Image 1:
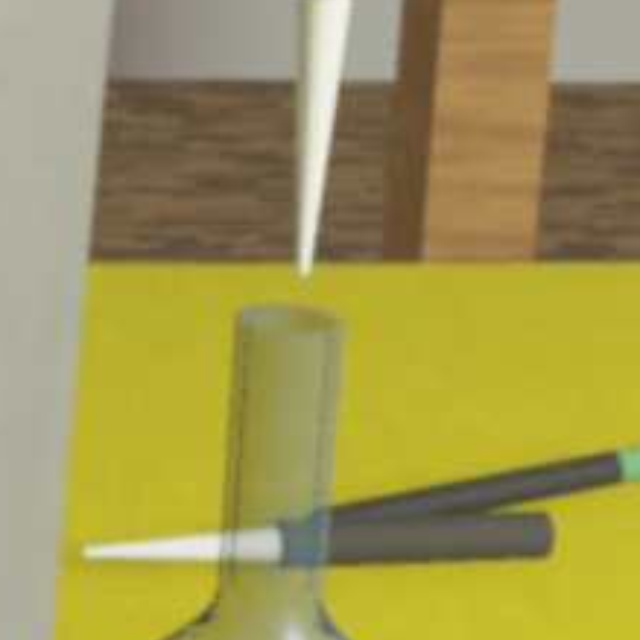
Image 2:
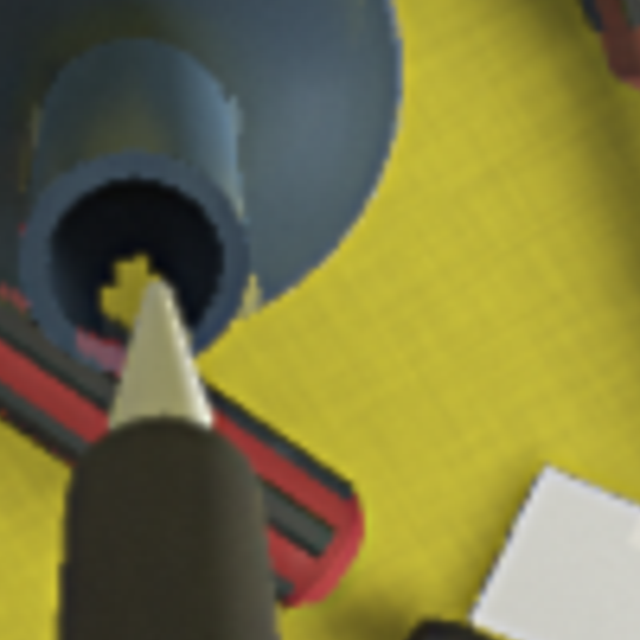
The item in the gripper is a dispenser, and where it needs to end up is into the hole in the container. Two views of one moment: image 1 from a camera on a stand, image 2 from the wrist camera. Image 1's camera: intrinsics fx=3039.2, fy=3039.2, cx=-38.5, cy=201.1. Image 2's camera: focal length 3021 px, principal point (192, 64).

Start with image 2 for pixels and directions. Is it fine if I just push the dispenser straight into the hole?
Yes. It's lined up and straight, so slide it straight in.
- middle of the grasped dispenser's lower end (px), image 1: (302, 271)
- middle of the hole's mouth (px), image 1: (289, 319)
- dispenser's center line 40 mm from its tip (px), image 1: (318, 58)
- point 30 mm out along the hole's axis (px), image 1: (301, 162)
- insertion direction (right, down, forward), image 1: [-0.04, 0.96, 0.28]
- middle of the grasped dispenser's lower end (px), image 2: (156, 293)
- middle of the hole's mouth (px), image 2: (135, 263)
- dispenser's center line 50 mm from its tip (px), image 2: (162, 491)
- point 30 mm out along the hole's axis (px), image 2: (135, 363)
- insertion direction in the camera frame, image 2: [-0.02, -0.19, 0.98]
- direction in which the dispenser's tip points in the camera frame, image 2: [-0.02, -0.19, 0.98]
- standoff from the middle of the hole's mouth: 9.6 mm
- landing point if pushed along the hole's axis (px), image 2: (155, 264)
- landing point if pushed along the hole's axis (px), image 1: (298, 321)
